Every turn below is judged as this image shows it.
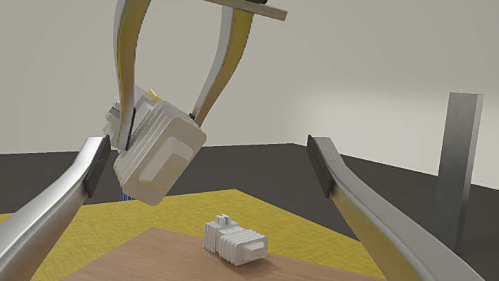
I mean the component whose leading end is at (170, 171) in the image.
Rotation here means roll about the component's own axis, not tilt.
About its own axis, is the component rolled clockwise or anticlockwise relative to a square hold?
Clockwise
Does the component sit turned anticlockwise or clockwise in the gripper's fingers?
Clockwise
